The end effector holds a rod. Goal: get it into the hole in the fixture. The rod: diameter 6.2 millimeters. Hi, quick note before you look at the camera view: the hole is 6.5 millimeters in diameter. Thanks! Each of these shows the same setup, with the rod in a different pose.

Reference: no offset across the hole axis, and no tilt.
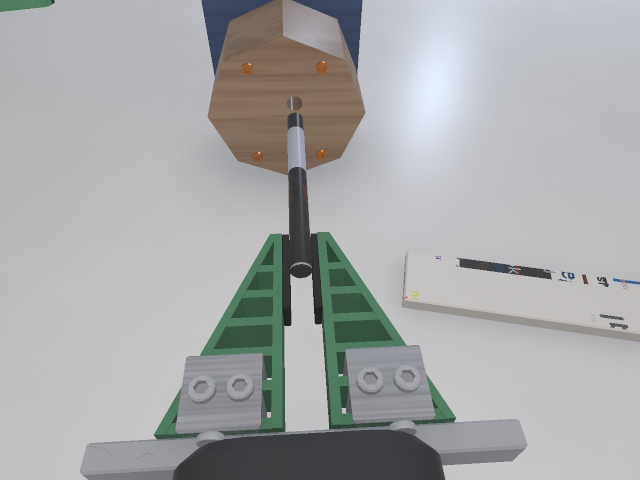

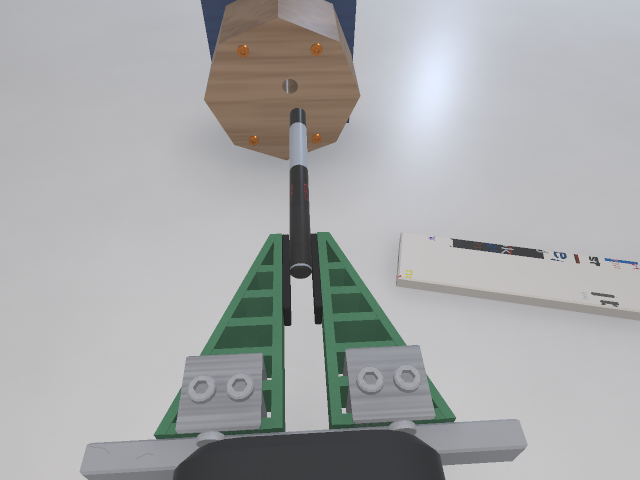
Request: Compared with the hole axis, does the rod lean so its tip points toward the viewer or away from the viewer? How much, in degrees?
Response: 1.9° toward

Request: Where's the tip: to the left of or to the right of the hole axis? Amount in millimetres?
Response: 2.6 mm right
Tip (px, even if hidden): (297, 114)

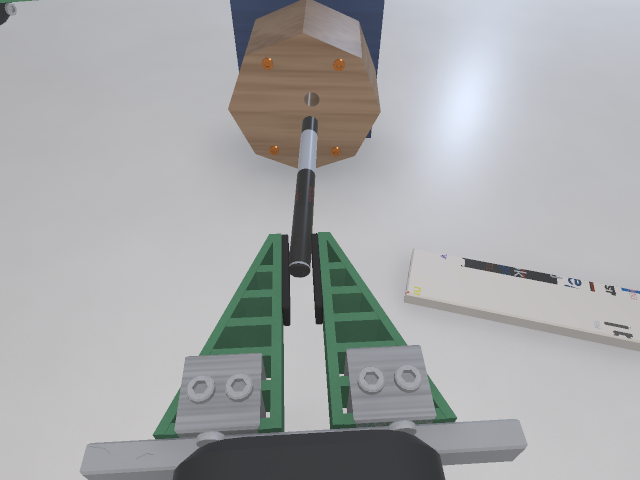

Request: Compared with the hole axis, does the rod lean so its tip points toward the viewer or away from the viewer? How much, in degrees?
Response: 0.0°

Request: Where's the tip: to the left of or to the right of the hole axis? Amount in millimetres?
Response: 0.0 mm
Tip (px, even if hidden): (310, 122)

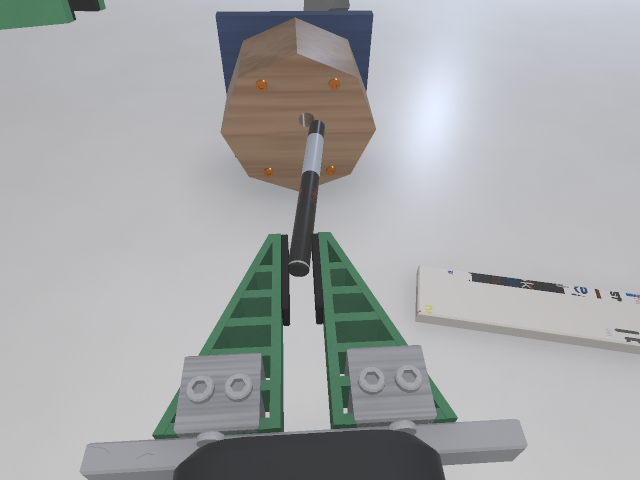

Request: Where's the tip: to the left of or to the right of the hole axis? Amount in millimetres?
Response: 4.0 mm right
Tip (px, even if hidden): (317, 126)
